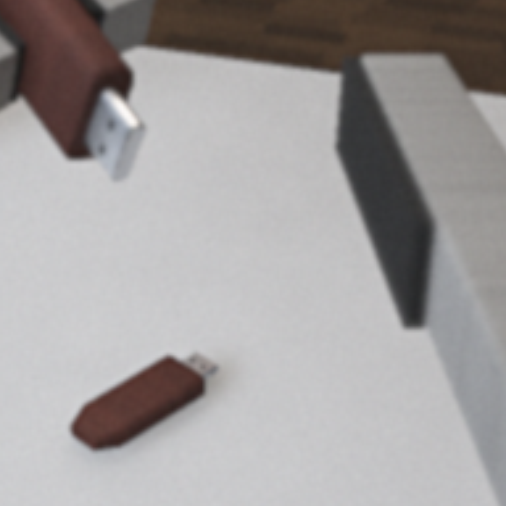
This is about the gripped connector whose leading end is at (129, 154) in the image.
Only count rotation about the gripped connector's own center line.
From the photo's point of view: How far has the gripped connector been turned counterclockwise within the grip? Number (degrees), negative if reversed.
-14.3
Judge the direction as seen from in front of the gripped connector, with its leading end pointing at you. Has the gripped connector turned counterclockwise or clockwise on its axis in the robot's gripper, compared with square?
Clockwise
